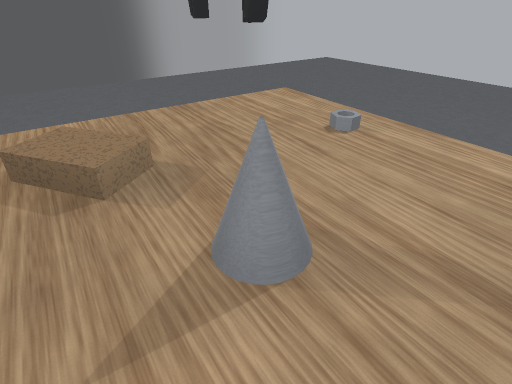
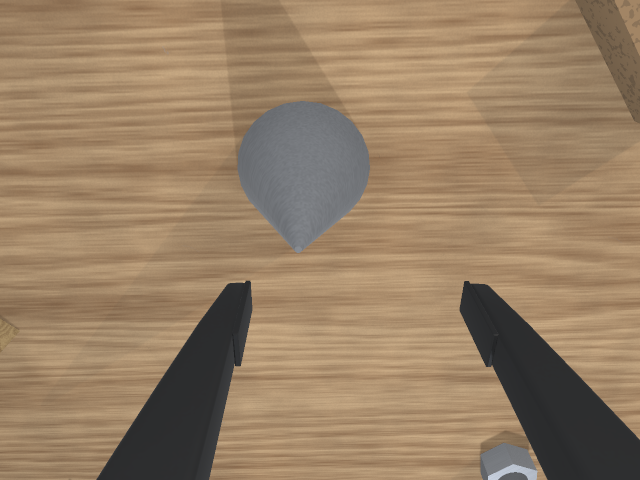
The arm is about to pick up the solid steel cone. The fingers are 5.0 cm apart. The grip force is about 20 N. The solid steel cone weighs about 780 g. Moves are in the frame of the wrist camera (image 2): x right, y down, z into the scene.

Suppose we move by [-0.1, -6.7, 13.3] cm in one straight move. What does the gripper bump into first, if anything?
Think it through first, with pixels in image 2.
Path of the gripper's tip: [356, 295] to [334, 137]
Height above the table: 13.0 cm to -2.0 cm
After 7.3 cm, a finger hits the solid steel cone at [275, 198].
Answer: The solid steel cone
